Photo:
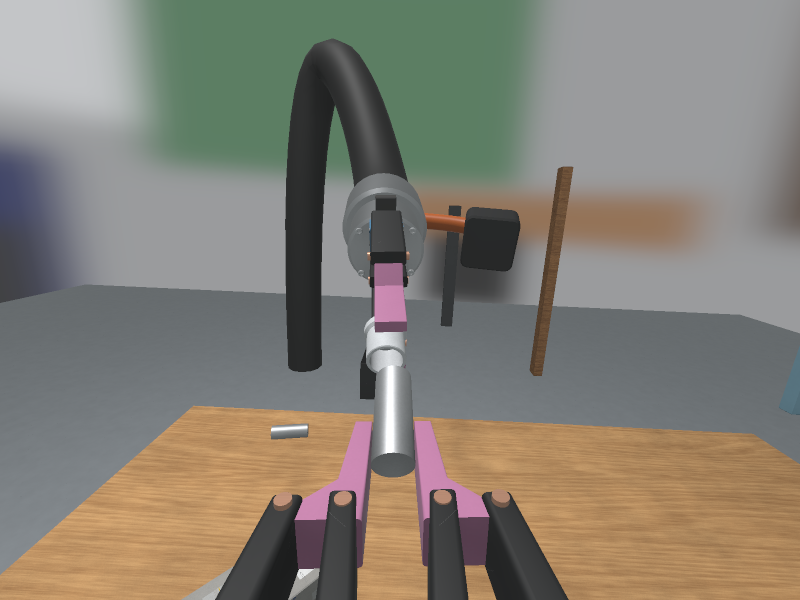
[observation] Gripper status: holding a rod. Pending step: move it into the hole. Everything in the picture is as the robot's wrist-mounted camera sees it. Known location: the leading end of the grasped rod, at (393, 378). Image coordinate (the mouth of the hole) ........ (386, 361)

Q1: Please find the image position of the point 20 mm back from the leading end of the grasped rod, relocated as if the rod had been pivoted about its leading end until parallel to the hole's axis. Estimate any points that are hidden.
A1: (395, 416)

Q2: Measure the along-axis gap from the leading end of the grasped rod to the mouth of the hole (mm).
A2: 12.7 mm

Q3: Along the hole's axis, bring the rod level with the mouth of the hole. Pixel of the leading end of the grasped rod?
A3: (392, 358)

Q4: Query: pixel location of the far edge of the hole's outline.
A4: (386, 373)

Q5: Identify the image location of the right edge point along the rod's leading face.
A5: (411, 377)

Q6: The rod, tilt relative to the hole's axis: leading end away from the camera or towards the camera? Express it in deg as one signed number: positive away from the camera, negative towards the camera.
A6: -1

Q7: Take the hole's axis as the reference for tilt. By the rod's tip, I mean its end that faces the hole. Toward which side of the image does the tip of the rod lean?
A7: Right

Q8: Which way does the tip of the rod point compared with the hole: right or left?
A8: Right

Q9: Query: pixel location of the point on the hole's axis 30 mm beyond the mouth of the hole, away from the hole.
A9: (388, 413)

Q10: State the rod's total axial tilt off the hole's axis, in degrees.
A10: 3°
